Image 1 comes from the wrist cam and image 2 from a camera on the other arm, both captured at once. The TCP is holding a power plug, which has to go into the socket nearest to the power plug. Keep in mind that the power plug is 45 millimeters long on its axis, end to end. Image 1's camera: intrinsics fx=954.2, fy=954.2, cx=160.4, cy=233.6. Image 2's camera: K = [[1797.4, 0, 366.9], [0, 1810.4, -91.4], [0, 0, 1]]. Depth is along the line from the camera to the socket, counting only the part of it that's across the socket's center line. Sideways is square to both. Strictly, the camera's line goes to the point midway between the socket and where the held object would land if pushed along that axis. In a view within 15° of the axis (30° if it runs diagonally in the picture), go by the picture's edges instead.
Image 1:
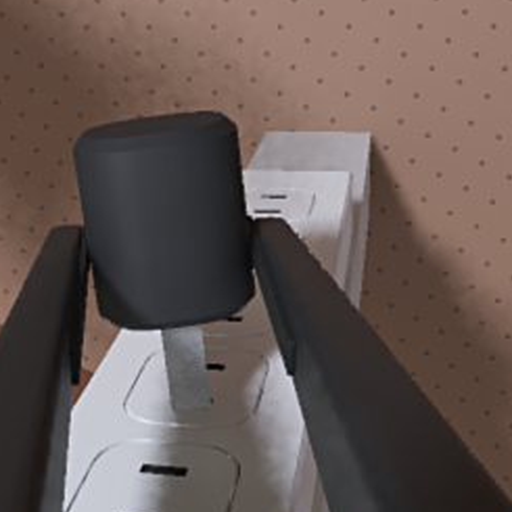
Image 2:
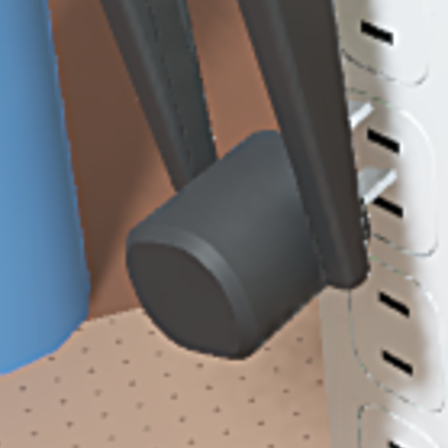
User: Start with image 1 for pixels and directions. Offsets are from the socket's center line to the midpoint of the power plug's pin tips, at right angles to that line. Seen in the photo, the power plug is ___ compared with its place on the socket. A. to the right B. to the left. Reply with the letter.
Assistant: B

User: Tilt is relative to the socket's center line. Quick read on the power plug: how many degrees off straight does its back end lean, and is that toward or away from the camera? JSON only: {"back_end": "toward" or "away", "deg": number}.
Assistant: {"back_end": "away", "deg": 6}

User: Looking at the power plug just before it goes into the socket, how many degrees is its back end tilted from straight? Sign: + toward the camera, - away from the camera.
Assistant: -6°

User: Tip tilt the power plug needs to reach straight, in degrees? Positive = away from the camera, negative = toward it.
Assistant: +6°

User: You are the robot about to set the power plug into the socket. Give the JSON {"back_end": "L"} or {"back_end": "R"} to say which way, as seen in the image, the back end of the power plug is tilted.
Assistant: {"back_end": "L"}

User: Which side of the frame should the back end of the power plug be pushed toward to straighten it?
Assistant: Right

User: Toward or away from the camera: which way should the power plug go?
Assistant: Away from the camera

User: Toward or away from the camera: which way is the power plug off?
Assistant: Toward the camera

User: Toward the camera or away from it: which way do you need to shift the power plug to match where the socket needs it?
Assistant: Away

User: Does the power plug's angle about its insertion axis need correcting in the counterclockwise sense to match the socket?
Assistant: No.
